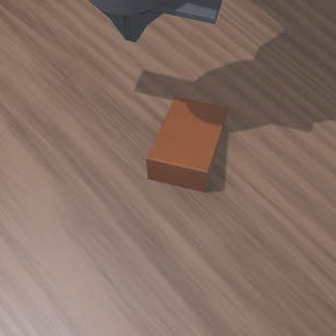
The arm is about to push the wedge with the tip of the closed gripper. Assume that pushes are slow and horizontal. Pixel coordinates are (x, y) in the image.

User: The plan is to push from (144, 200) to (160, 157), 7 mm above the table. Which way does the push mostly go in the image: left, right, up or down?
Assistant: up

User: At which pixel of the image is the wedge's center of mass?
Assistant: (186, 147)

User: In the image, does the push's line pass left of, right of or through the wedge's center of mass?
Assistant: Left of it

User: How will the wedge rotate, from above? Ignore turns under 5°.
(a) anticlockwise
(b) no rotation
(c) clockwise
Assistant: c
